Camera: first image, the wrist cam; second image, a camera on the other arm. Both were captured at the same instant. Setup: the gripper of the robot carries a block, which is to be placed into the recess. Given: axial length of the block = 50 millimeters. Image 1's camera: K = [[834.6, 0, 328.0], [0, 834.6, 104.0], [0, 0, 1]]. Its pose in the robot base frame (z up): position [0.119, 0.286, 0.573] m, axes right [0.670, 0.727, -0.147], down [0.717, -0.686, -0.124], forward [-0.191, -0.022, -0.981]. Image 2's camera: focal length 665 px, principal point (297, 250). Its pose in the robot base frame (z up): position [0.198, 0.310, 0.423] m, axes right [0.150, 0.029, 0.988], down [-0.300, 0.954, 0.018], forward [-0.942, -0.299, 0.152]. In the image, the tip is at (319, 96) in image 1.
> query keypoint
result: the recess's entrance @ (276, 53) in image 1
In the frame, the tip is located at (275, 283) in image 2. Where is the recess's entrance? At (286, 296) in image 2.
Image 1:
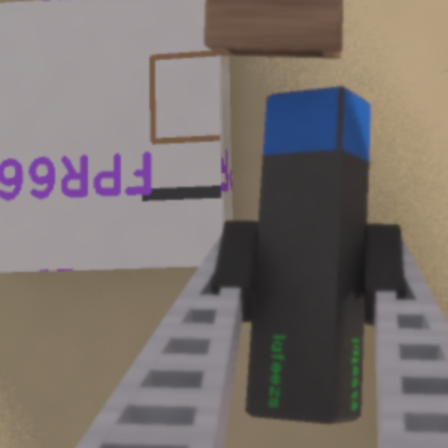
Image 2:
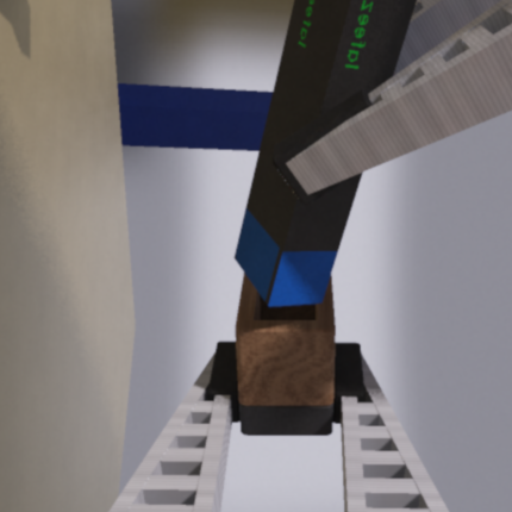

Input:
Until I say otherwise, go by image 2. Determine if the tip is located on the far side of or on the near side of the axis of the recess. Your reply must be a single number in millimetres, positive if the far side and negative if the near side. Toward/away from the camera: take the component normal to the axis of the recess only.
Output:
-7.2
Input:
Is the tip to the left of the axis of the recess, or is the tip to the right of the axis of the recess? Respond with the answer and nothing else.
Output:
left
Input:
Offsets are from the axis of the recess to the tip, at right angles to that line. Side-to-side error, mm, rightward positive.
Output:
-1.8 mm
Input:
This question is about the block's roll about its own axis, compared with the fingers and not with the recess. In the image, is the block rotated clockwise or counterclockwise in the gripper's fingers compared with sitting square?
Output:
counterclockwise
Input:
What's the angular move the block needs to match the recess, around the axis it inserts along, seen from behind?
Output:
27 degrees clockwise
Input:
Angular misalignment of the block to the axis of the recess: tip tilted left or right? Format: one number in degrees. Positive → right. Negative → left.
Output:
-14
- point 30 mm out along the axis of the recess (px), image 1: (271, 235)
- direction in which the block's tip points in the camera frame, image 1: [0.04, -0.96, 0.28]
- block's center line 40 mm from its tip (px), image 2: (340, 44)
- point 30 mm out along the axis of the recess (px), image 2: (284, 137)
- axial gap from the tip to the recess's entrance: 6.9 mm
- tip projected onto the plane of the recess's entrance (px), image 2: (276, 318)
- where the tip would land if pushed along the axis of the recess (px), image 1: (320, 55)
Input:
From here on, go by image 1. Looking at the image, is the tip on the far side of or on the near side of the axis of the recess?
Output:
far side
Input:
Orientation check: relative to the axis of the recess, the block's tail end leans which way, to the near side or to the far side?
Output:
near side
